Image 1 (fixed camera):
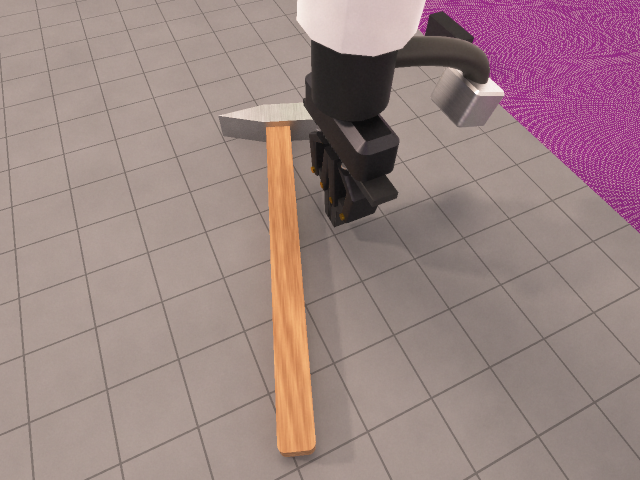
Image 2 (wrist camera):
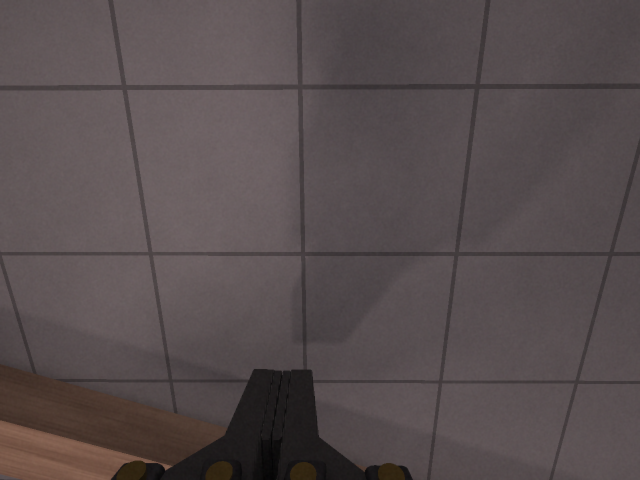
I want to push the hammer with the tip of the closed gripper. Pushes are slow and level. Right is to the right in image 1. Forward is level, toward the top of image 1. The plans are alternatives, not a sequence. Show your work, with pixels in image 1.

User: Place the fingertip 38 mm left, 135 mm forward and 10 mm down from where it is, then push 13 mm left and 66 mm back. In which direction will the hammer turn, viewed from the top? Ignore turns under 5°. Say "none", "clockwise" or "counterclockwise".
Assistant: Center of mass: (282, 140)
Path: (295, 105) to (277, 156)
Looking along the push, its line passes 1 mm right of the center of mass.
That leaves almost no lever to turn it.
Answer: none

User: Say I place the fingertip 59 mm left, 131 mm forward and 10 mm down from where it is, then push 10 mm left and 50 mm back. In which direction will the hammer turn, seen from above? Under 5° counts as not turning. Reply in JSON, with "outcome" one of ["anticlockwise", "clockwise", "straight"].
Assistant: Center of mass: (282, 140)
Path: (272, 108) to (257, 146)
Looking along the push, its line passes 21 mm right of the center of mass.
Pushing on the right turns it counterclockwise.
Answer: {"outcome": "anticlockwise"}

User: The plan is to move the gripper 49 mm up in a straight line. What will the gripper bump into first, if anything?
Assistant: Path of the gripper's tip: (340, 215) to (344, 168)
Height above the table: 14 mm to 63 mm
Nothing is in the way.
Answer: Nothing

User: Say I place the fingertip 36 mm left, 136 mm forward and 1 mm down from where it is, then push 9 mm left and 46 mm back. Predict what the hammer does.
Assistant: Center of mass: (282, 140)
Path: (297, 96) to (285, 131)
Looking along the push, its line passes 1 mm left of the center of mass.
That leaves almost no lever to turn it.
Answer: It slides along with almost no turn.

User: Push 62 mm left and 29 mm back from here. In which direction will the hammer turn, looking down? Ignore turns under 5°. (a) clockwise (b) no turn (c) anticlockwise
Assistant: Center of mass: (282, 140)
Path: (340, 215) to (251, 248)
Looking along the push, its line passes 94 mm left of the center of mass.
Pushing on the left turns it clockwise.
Answer: a

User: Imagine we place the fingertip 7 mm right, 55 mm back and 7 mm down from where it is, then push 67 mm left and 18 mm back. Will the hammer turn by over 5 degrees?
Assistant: Center of mass: (282, 140)
Path: (352, 287) to (249, 312)
Looking along the push, its line passes 146 mm left of the center of mass.
Pushing on the left turns it clockwise.
Answer: Yes.

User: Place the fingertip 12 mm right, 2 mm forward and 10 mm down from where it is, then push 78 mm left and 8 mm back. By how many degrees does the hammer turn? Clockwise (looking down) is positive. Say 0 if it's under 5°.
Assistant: Center of mass: (282, 140)
Path: (355, 221) to (249, 229)
Looking along the push, its line passes 86 mm left of the center of mass.
Pushing on the left turns it clockwise.
Answer: 25

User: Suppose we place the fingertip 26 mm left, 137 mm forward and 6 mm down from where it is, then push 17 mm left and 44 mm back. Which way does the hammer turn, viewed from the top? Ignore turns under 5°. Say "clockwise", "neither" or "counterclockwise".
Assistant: Center of mass: (282, 140)
Path: (308, 100) to (287, 132)
The line of the push goes through the center of mass.
That leaves almost no lever to turn it.
Answer: neither
